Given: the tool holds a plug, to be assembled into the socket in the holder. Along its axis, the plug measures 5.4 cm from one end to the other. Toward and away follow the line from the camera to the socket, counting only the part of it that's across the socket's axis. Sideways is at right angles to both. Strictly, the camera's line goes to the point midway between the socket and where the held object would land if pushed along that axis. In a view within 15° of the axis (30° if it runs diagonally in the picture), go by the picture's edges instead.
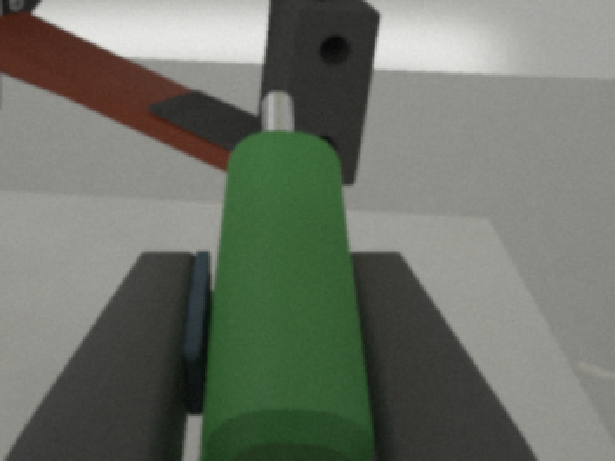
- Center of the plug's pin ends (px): (270, 150)
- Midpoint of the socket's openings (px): (328, 102)
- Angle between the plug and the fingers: 5°
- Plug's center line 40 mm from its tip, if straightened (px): (343, 332)
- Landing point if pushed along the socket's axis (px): (254, 112)
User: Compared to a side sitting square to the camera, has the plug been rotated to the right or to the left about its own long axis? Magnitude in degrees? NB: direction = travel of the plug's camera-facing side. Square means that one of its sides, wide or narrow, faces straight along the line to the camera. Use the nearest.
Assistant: Right, 7°
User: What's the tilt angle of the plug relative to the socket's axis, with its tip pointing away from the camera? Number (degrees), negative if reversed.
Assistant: -7
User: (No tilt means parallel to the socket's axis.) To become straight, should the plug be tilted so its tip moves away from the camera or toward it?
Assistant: It should be tilted so its tip moves away from the camera.
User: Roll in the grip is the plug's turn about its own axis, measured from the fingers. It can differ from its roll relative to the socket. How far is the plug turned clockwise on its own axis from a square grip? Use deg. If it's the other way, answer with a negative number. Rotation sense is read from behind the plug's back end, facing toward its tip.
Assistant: 7
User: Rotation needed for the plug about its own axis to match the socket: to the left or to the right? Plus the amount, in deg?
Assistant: 0°
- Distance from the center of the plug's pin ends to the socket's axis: 13.3 mm
